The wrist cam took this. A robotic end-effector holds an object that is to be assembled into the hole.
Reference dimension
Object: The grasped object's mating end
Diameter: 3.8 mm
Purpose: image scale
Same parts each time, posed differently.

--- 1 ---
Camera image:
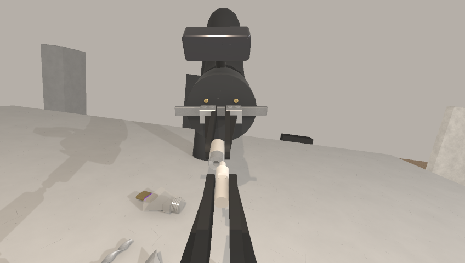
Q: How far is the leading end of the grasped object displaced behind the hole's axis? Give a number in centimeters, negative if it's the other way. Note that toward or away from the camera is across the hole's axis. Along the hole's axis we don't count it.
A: -0.20

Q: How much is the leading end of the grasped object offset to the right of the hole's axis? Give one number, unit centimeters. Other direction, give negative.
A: 0.40

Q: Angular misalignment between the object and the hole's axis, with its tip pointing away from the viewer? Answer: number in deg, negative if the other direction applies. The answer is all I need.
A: -2
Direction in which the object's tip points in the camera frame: [-0.01, -0.43, 0.90]

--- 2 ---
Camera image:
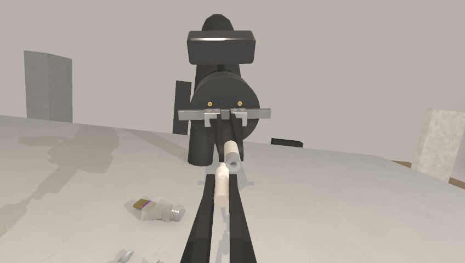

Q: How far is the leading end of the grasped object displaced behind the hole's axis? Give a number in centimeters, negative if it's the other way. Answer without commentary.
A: -0.08

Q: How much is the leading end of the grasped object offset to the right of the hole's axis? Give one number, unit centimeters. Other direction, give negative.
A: -0.64
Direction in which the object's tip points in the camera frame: [0.00, -0.37, 0.93]

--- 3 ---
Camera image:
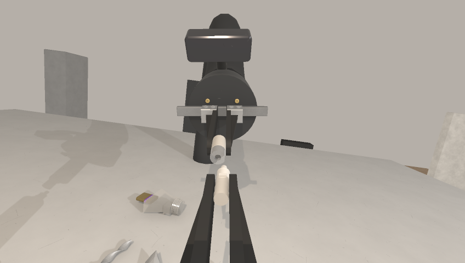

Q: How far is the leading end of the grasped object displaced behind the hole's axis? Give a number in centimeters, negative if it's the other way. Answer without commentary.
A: 0.31

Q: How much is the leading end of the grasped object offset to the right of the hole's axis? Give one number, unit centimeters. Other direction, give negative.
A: 0.42

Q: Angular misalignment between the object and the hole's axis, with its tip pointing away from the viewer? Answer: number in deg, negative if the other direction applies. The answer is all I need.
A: 5
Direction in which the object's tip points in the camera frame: [0.02, -0.29, 0.96]
